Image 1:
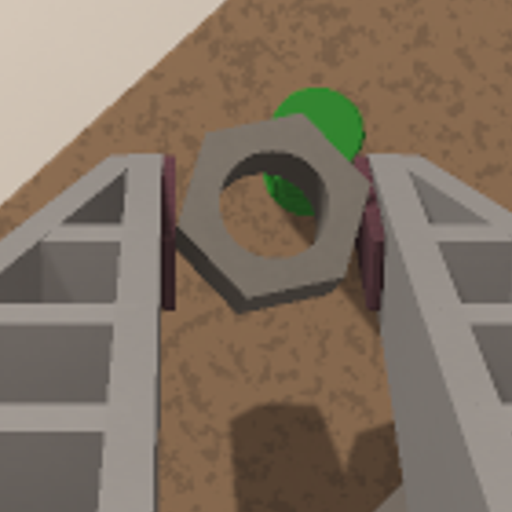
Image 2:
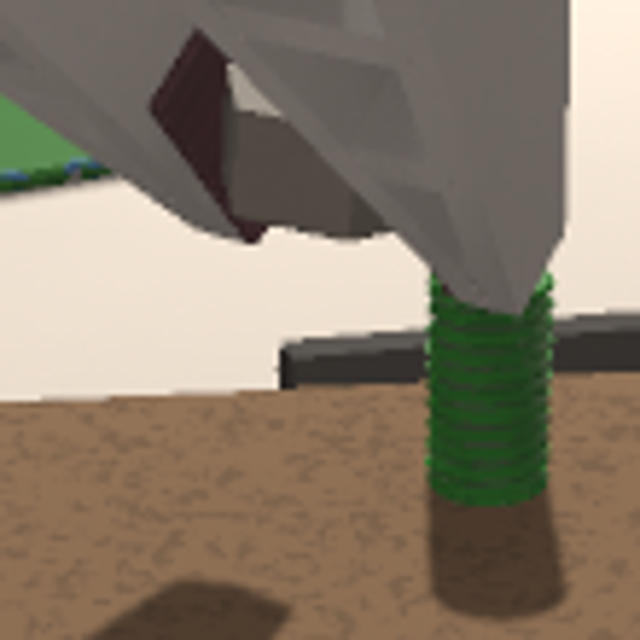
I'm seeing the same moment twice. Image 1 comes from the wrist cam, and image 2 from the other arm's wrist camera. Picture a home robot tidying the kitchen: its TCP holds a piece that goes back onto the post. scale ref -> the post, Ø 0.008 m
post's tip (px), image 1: x=317, y=131
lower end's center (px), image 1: x=263, y=225
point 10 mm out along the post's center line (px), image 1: x=327, y=95
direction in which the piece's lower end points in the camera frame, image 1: [-0.08, 0.24, 0.97]
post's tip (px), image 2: x=491, y=275
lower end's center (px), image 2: x=334, y=195
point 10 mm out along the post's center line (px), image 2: x=493, y=120
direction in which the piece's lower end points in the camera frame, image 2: [-0.05, 0.92, 0.38]
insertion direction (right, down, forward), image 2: [0.01, 0.94, 0.34]
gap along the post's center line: 6.9 mm
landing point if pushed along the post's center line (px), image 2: x=334, y=304
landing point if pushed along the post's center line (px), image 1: x=259, y=244
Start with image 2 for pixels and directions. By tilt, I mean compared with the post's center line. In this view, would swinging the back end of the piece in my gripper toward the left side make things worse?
No
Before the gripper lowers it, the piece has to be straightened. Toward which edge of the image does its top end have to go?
Left
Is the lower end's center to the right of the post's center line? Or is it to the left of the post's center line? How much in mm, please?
left, 9.5 mm
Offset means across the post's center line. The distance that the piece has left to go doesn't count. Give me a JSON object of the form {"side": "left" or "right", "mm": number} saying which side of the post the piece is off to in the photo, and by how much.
{"side": "left", "mm": 9.5}
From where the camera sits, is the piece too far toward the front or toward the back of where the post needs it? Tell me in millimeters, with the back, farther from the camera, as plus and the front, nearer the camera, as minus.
-5.0 mm
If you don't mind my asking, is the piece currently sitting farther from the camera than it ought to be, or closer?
closer
